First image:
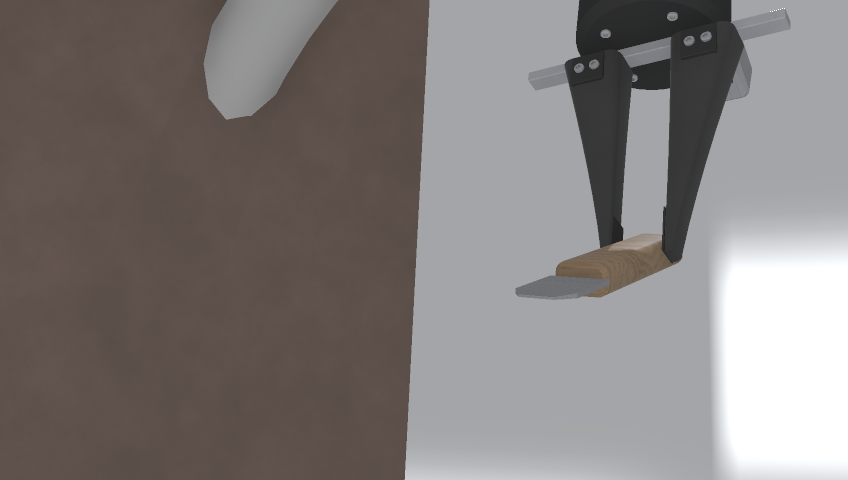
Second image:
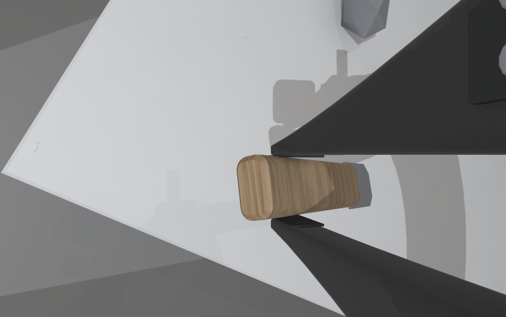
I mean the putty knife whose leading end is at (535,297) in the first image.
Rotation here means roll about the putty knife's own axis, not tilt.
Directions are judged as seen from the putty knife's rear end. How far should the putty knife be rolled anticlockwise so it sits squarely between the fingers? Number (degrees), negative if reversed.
-10.4
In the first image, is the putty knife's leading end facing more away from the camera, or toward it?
toward
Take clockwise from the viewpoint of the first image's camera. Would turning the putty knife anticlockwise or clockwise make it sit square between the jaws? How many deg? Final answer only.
10.4 degrees anticlockwise
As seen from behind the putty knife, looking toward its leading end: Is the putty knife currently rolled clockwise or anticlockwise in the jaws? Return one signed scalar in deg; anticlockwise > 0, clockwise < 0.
10.4
